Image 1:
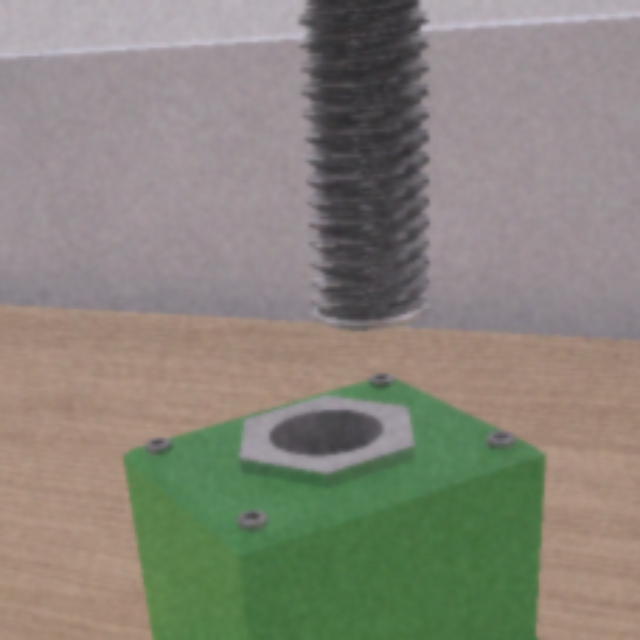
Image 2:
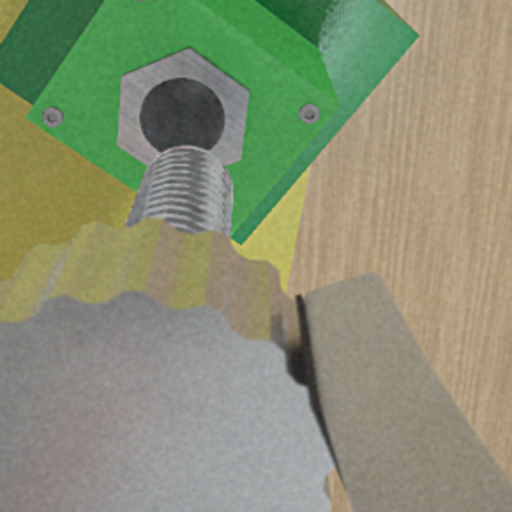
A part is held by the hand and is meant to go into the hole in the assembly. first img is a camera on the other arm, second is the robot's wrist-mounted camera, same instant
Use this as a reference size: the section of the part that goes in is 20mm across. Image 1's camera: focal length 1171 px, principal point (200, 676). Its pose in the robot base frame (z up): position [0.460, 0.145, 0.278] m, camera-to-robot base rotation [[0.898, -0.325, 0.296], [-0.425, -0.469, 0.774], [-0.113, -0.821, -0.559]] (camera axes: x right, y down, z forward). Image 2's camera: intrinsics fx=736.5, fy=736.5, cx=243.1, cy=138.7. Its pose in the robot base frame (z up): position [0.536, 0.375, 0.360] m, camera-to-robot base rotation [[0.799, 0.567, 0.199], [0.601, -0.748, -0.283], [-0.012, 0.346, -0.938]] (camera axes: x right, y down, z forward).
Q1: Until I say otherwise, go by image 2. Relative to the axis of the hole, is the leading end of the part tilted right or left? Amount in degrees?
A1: 0.0°

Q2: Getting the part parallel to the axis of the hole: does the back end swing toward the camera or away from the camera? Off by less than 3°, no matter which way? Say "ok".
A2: ok

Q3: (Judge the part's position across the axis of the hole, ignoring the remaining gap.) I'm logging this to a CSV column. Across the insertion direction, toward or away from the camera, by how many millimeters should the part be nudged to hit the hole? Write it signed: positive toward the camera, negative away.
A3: 7.2

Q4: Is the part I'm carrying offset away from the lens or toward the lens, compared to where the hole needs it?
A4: It's offset away from the lens.

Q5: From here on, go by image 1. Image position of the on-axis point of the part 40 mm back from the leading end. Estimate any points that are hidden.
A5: (363, 46)

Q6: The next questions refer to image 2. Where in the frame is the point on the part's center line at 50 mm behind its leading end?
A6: (160, 320)

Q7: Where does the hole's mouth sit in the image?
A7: (182, 119)

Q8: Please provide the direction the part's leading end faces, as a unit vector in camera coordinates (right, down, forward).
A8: [0.01, -0.35, 0.94]

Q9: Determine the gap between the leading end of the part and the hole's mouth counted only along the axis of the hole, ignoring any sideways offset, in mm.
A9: 21.0 mm

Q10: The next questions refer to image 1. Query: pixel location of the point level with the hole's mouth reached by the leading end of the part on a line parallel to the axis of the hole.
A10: (374, 429)

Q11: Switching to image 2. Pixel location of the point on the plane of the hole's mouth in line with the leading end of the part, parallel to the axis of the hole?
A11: (195, 151)

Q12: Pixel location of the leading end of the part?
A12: (187, 186)

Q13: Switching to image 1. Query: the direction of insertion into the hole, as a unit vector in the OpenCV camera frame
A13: [0.11, 0.82, 0.56]

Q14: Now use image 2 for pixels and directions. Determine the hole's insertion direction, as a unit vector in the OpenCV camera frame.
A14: [0.01, -0.35, 0.94]

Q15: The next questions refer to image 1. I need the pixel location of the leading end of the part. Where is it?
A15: (370, 312)

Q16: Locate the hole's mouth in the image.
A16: (325, 431)

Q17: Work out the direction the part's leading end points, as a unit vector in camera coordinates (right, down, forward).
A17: [0.11, 0.82, 0.56]

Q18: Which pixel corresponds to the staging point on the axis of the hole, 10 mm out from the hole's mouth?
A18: (322, 378)

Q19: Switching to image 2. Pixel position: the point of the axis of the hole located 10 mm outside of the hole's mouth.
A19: (178, 133)

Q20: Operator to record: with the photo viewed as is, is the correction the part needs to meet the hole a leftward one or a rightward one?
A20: Leftward

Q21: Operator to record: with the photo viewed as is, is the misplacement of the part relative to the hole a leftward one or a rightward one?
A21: Rightward
